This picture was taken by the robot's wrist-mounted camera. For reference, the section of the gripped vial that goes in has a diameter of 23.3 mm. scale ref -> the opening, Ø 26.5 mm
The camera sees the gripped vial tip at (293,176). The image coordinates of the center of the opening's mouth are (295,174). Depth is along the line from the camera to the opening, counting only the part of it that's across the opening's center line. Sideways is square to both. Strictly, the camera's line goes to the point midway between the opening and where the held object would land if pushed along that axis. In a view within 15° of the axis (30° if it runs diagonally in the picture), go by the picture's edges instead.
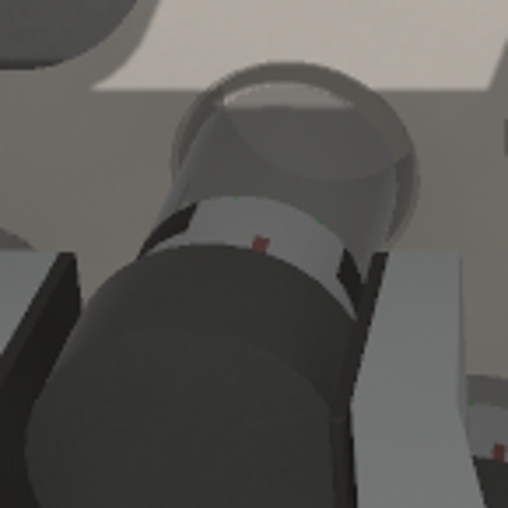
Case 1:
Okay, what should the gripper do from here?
It's lined up and straight, so slide it straight in.
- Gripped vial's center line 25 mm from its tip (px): (251,291)
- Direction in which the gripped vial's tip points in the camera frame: [0.00, -0.40, 0.92]
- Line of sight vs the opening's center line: 29°
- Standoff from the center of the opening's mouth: 0.2 mm
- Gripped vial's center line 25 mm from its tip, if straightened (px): (251,290)
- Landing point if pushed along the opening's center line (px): (294,175)
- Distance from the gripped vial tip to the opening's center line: 0.2 mm
